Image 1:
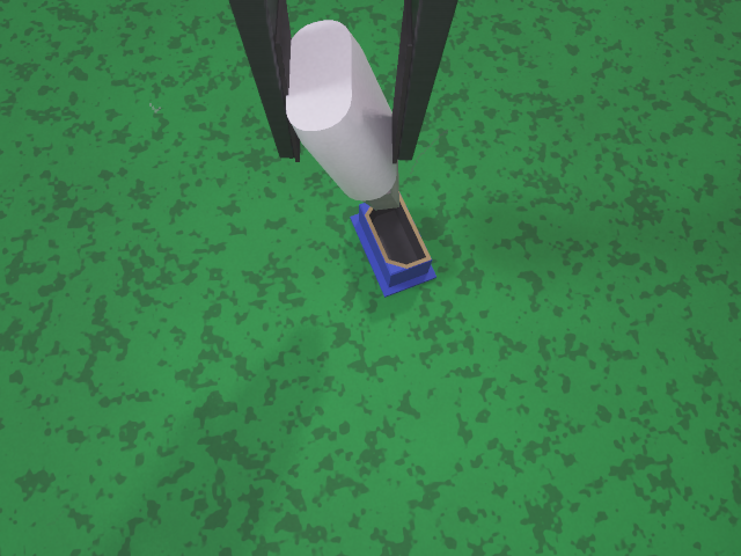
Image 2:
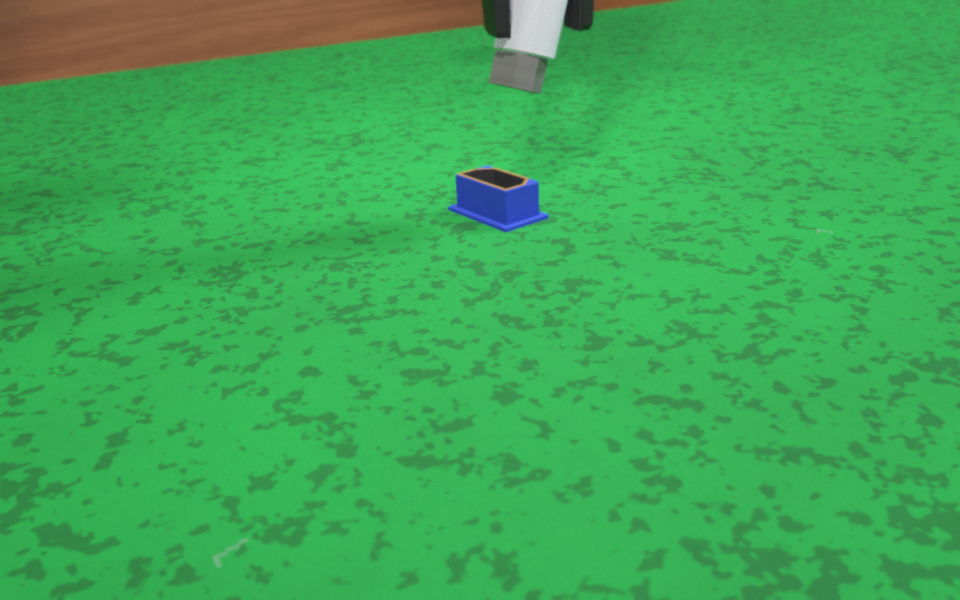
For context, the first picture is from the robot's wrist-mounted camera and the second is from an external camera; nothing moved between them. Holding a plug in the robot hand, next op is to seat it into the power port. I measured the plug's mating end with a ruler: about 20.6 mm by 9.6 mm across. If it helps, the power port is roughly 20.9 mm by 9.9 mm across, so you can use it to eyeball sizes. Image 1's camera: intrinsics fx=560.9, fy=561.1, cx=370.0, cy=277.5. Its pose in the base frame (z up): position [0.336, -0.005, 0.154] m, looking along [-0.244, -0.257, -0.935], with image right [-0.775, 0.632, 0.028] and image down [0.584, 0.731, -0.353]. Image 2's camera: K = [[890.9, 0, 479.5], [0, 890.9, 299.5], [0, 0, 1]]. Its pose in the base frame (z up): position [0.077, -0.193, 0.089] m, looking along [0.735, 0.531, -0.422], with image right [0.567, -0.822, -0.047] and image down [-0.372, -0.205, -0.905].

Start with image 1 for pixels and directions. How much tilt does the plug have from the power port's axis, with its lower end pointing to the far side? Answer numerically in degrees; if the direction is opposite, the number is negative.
9
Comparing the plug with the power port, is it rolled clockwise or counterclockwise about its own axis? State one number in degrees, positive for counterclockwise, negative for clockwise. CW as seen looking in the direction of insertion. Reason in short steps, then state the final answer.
Across its lower end, its midline runs from (359,172) to (398,166)
Matched to the power port, that would run from (361,178) to (396,160)
So it's rolled about 22° clockwise
So: -22
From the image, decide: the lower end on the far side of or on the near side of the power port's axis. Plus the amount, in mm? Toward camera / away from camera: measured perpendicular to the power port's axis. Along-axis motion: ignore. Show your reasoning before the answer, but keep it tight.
Image 1: lower end at (379,169), power port at (395,231)
Image 2: lower end at (515,88), power port at (496,177)
Let g be the gap along the axis, d the offset away from image 1's camera, and s the offset to the right in image 1
s ≈ -6.0 mm
In image 1 it looks 13.9 mm out along the axis: 0.43 g + 0.9 d + 0.04 s = 13.9
In image 2 it looks 24.1 mm out along the axis: 0.96 g - 0.29 d - 0.05 s = 24.1
Solving: g = 25.8 mm, d = 3.4 mm
So: 3.4 mm to the far side
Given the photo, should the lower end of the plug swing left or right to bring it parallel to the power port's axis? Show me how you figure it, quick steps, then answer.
Lower end at (379,169)
30 mm back along its center line: (337,105)
If it were straight, that would be at (385,84)
The difference has a component of 45.1 px left
At about 5.28 px/mm, that's 45.1 / 5.28 = 8.5 mm
Its back end leans asin(8.5 / 30) = 16° that way, so its lower end points right
So: left
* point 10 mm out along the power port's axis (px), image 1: (397,215)
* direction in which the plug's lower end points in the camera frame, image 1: [0.27, 0.23, 0.93]
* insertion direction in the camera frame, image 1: [-0.03, 0.35, 0.94]
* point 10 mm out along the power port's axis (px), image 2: (494,144)
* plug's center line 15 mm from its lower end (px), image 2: (527,34)
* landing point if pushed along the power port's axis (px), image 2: (518,178)
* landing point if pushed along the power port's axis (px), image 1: (375,218)
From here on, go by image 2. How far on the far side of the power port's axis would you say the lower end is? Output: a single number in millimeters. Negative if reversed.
-2.1
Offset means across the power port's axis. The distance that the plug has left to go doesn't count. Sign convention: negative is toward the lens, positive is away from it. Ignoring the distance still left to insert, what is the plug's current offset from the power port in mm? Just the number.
-2.1
